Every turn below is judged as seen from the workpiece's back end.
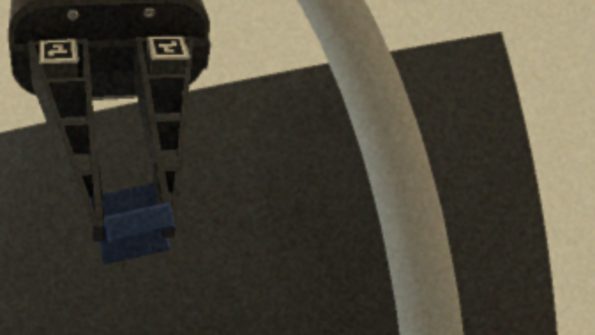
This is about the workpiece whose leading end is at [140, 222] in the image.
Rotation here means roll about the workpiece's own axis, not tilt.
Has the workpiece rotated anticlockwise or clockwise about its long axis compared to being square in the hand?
clockwise
